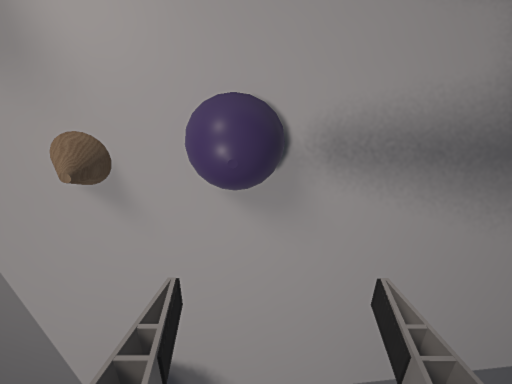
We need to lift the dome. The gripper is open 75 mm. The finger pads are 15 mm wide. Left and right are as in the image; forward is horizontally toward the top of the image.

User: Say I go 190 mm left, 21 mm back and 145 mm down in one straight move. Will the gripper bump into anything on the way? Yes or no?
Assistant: Yes
